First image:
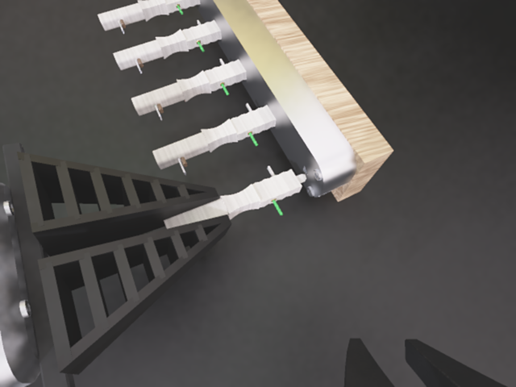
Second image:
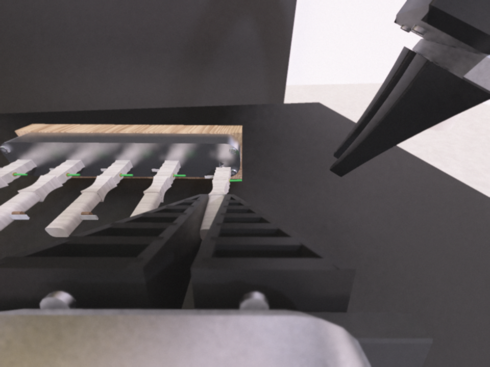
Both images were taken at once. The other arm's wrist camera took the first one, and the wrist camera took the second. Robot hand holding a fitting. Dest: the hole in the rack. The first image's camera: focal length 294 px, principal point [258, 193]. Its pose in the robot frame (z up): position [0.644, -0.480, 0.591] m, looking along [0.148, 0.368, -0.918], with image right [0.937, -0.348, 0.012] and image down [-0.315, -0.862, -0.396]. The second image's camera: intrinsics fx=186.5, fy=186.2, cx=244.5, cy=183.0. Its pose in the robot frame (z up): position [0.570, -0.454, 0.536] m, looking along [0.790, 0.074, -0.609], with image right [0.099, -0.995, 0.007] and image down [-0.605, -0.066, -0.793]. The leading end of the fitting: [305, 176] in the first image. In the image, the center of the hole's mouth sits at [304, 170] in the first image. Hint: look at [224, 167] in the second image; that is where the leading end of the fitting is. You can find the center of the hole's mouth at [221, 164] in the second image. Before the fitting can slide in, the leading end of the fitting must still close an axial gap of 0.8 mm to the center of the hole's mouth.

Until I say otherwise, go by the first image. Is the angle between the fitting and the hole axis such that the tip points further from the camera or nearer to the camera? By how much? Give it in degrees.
further, 7 deg
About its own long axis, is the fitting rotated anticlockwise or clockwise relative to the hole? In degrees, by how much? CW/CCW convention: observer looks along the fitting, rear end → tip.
Can't tell exactly from this view: probably between 14 deg clockwise and 39 deg anticlockwise. I'd look again from closer, or from another side.
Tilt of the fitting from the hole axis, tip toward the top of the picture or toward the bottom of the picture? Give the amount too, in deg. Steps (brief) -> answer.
Tip at [305, 176]
50 mm back along its center line: [213, 213]
If it were straight, that would be at [213, 217]
The difference has a component of 4.2 px toward the top of the picture
At about 2.15 px/mm, that's 4.2 / 2.15 = 2.0 mm
Its rear end leans asin(2.0 / 50) = 2° that way, so its tip points toward the bottom of the picture
=> down, 2 deg
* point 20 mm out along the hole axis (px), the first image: [269, 185]
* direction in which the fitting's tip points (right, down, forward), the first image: [0.89, -0.35, 0.30]
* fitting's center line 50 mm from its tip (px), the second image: [216, 206]
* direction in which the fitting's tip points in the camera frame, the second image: [-0.01, -0.50, 0.87]
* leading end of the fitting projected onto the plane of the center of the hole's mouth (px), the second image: [224, 167]
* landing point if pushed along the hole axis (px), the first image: [306, 176]
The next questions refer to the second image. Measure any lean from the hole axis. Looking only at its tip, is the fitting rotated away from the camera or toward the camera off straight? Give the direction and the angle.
Away from the camera, 7°
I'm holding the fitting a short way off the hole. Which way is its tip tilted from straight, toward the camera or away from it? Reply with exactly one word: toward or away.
away
